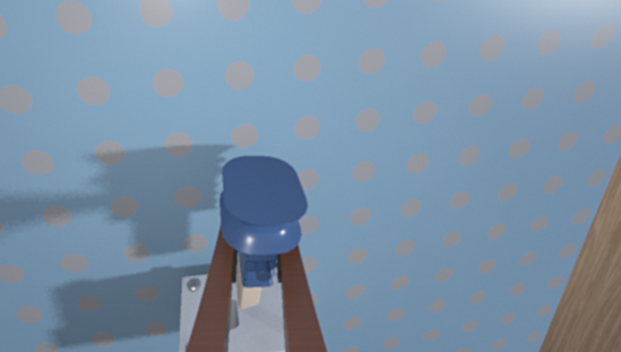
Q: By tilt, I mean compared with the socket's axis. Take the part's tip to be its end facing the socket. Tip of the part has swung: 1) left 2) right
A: 1

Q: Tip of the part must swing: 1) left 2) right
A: 2

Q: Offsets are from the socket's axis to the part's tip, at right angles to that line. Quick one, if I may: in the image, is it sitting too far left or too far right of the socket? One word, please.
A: right
